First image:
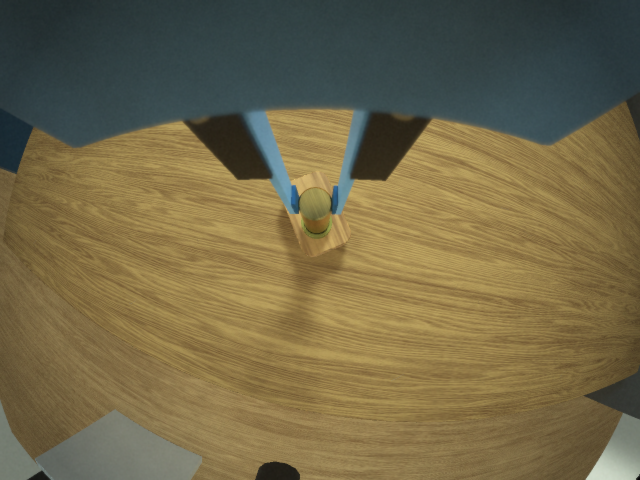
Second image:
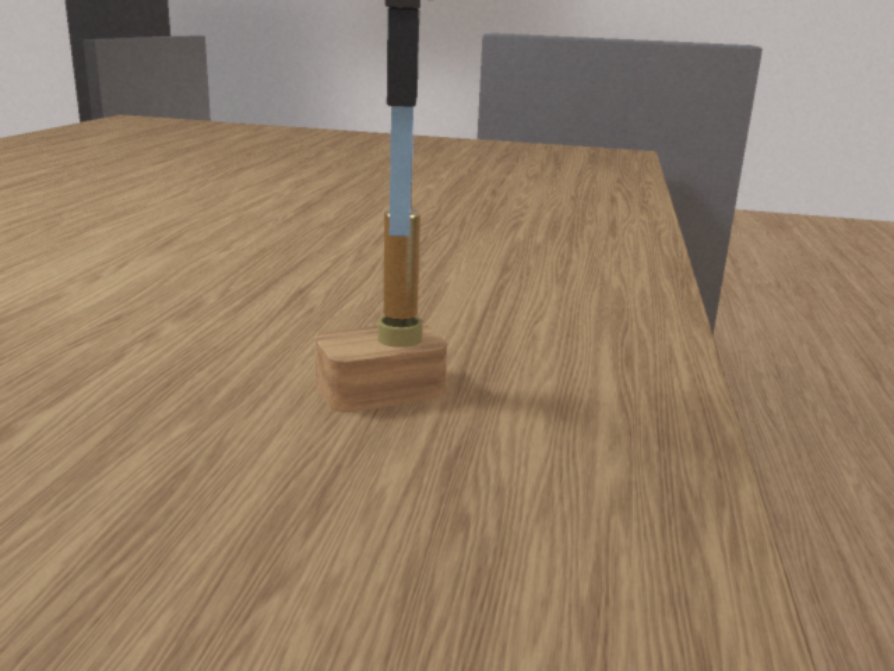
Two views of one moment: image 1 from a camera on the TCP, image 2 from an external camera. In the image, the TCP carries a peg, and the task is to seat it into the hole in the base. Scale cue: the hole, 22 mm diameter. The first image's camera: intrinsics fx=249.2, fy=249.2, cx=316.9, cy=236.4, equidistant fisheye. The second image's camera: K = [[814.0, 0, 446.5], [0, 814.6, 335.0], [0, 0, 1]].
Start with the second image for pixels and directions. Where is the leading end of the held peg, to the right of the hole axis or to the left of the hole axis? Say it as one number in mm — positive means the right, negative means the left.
0
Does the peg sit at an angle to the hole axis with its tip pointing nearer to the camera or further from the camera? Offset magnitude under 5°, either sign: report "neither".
neither
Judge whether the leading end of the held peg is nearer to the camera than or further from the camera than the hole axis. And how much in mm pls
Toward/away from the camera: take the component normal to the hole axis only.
0 mm
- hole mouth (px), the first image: (316, 221)
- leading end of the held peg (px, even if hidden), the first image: (316, 221)
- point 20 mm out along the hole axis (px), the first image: (316, 217)
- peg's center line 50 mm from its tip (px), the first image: (315, 208)
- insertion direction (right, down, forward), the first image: [0.01, 0.11, 0.99]
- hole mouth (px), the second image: (400, 320)
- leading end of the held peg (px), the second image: (400, 314)
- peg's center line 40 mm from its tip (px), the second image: (401, 253)
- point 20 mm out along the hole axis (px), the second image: (400, 290)
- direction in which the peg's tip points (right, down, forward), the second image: [-0.04, 0.93, 0.37]
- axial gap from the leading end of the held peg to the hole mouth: 4 mm
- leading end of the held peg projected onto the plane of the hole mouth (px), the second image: (400, 320)
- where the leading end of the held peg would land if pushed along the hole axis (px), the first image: (316, 221)
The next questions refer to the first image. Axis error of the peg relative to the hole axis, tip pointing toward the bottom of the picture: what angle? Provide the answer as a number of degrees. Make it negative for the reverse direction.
0
